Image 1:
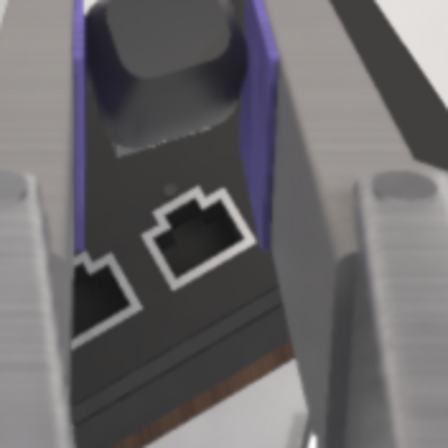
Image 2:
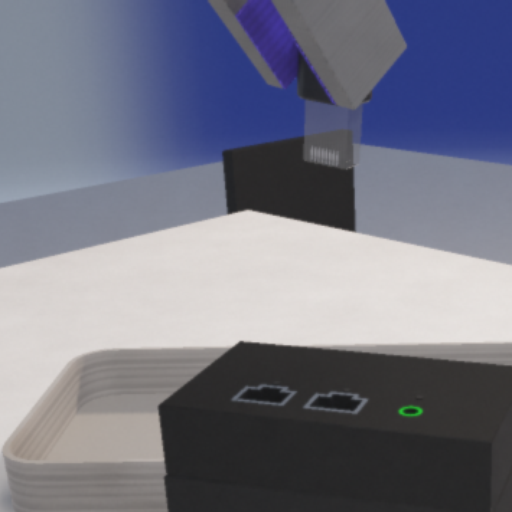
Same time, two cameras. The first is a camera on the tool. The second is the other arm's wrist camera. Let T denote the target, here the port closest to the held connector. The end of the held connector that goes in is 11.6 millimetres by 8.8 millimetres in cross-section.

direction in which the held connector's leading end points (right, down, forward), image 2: [-0.08, 0.88, 0.46]
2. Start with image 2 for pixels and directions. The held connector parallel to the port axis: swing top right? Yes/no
no
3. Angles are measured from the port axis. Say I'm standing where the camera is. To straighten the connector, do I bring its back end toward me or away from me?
Away
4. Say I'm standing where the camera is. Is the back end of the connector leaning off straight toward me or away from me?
Toward
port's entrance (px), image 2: (336, 403)
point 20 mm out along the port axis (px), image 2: (332, 330)
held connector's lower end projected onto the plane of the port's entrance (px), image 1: (182, 213)
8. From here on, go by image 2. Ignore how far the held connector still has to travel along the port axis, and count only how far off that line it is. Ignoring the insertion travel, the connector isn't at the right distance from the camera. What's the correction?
Bring it closer to the camera.
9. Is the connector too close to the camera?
No.
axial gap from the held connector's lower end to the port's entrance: 61.0 mm
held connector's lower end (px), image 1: (154, 117)
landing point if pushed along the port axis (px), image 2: (341, 396)
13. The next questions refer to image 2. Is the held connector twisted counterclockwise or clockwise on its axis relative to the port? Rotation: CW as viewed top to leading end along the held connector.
clockwise
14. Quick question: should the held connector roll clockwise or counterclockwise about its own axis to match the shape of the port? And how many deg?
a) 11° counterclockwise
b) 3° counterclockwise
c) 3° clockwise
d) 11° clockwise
a
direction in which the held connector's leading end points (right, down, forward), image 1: [0.00, 0.36, 0.93]
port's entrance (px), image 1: (198, 238)
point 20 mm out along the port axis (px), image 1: (192, 214)
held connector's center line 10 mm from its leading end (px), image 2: (333, 120)
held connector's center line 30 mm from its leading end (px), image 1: (166, 37)
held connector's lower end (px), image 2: (331, 162)
